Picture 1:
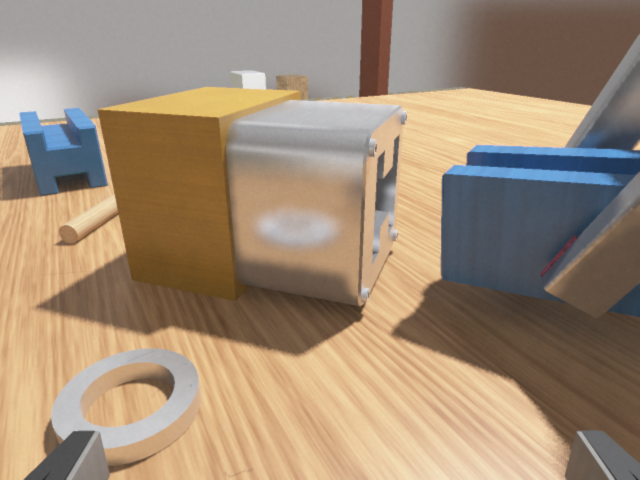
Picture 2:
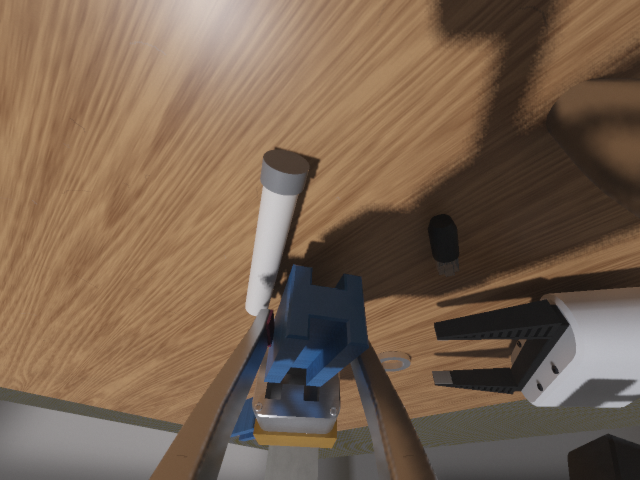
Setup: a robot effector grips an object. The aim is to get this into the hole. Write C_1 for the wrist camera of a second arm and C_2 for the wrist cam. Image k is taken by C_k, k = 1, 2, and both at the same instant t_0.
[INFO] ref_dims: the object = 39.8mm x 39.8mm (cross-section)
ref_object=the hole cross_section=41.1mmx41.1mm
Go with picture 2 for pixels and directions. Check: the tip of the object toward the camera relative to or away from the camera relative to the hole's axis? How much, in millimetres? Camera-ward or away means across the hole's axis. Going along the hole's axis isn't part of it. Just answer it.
1.9 mm away
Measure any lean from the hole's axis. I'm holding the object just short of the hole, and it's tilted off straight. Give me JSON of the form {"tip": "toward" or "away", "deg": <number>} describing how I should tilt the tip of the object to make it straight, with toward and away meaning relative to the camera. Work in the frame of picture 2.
{"tip": "toward", "deg": 7}
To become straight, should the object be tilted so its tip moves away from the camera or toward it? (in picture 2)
It should be tilted so its tip moves toward the camera.
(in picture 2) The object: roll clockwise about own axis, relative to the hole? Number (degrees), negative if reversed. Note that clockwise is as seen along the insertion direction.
-2
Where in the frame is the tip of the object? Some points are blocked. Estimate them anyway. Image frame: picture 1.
(457, 209)
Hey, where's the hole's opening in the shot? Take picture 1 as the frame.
(386, 196)
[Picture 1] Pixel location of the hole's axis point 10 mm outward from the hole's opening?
(411, 199)
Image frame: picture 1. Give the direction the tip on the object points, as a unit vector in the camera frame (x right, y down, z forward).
[-0.85, -0.14, 0.51]
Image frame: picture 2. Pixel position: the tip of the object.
(294, 354)
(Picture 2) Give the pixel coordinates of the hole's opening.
(294, 371)
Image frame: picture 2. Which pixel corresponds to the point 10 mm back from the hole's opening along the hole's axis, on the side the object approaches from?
(294, 366)
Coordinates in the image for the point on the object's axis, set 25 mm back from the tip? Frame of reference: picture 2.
(302, 343)
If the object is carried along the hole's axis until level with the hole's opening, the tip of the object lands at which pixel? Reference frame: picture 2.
(295, 368)
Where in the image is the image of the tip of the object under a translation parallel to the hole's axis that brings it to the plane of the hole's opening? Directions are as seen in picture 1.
(386, 201)
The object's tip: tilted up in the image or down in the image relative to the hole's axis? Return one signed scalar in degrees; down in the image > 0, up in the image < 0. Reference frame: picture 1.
0
